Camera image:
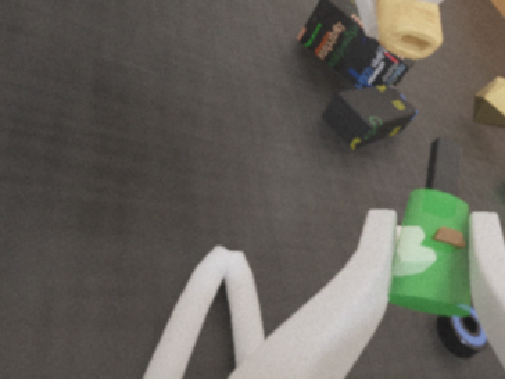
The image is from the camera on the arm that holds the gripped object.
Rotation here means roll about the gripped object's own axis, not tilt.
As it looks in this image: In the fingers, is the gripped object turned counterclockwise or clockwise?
Clockwise
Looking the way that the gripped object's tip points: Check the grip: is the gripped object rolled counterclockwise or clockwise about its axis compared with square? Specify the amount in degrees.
31 deg clockwise
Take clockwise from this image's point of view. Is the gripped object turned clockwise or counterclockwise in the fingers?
Clockwise
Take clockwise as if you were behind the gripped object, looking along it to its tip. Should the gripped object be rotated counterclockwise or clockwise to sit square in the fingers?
Counterclockwise
